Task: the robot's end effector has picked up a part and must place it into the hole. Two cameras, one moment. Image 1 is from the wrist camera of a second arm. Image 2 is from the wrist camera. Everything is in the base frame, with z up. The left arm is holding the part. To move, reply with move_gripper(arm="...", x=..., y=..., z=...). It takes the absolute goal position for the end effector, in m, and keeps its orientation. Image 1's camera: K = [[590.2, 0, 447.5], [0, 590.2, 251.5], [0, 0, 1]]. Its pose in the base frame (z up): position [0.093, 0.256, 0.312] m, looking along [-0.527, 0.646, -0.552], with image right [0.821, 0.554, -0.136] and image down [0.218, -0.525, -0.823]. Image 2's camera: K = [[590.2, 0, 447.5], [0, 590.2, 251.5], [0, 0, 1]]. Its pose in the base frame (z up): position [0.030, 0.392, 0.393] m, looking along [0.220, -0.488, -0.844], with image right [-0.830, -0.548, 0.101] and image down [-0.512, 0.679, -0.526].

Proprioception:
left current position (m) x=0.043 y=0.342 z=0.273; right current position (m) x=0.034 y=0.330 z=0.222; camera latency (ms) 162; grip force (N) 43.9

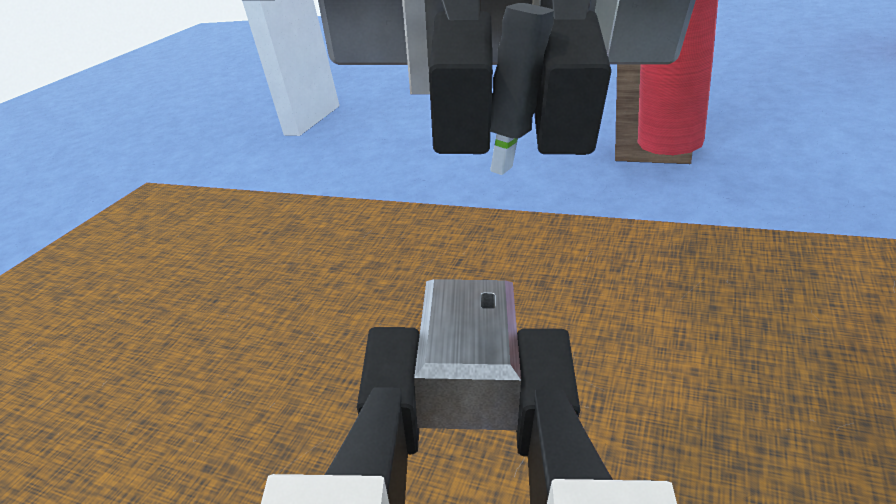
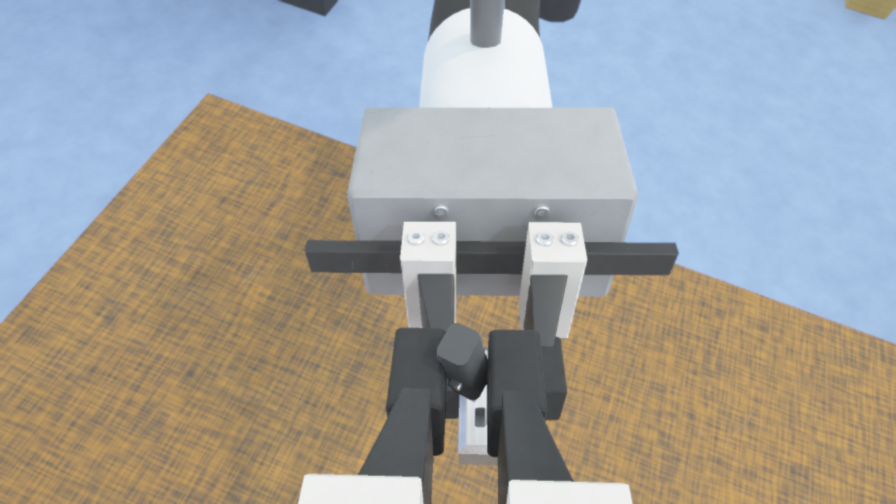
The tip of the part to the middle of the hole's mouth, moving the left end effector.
move_gripper(arm="left", x=0.040, y=0.337, z=0.243)

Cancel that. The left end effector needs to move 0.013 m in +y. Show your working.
Now at x=0.043 y=0.342 z=0.273
Move by x=0.000 y=0.013 z=0.000
x: 0.043 + 0.000 = 0.043
y: 0.342 + 0.013 = 0.355
z: 0.273 + 0.000 = 0.273
So: move_gripper(arm="left", x=0.043, y=0.355, z=0.273)
